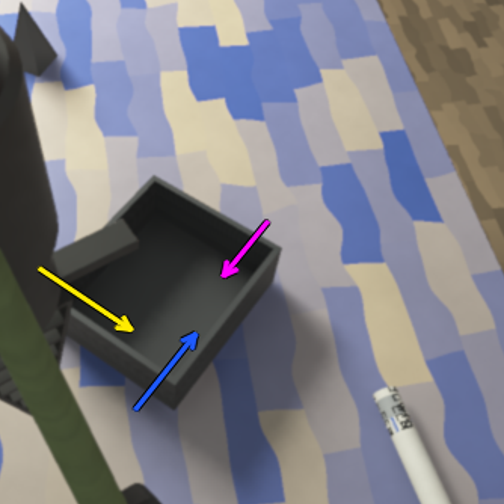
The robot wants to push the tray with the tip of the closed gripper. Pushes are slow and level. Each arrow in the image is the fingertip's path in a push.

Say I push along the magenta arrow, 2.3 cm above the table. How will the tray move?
It slides, and turns clockwise by about 15° (seen from above).
